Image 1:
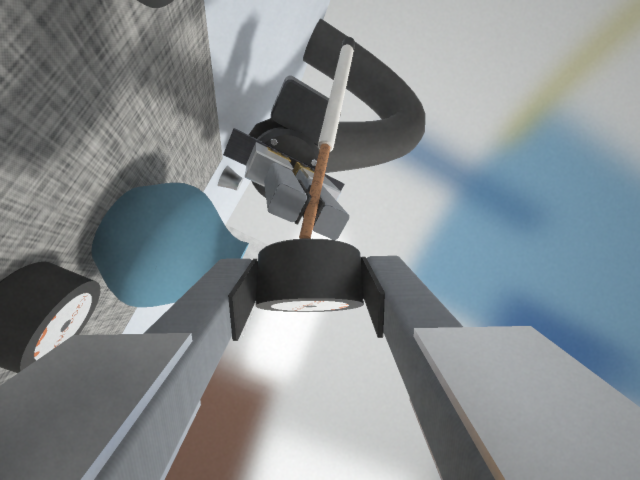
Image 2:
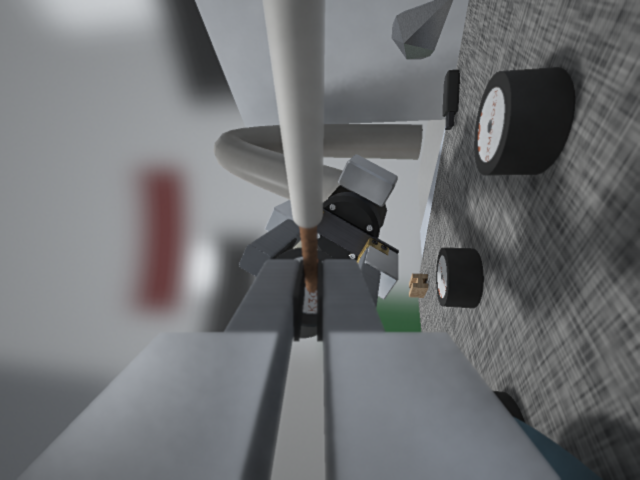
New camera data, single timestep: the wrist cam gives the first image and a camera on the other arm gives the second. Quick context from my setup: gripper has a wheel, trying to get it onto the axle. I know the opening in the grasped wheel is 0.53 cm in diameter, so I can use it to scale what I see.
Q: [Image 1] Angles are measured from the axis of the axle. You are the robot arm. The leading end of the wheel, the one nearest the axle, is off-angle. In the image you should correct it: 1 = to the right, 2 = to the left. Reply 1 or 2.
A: 1
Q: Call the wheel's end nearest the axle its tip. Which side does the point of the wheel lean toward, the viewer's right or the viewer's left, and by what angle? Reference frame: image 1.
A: The viewer's left, 12°
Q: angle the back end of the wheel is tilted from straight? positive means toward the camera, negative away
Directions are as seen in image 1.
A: -8°
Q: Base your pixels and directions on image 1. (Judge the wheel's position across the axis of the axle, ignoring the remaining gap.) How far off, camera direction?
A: 4.4 mm too close to the camera.
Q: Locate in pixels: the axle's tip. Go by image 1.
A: (304, 237)
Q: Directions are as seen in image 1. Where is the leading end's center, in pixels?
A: (309, 254)
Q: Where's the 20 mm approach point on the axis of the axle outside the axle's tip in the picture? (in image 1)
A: (294, 282)
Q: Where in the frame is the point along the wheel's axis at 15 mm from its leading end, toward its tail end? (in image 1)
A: (310, 292)
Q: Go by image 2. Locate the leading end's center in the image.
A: (309, 283)
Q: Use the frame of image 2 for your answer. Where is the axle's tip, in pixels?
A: (312, 287)
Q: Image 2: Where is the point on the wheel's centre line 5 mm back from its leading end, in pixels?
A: (307, 287)
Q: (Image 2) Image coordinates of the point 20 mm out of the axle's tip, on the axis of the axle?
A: (313, 302)
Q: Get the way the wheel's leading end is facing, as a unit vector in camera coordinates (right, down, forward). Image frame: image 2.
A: [0.24, -0.52, -0.82]
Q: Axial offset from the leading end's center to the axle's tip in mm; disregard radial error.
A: 9.2 mm
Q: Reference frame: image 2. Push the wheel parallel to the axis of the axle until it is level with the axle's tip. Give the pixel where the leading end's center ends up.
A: (308, 275)
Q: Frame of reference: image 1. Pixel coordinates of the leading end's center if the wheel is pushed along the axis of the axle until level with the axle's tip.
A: (313, 234)
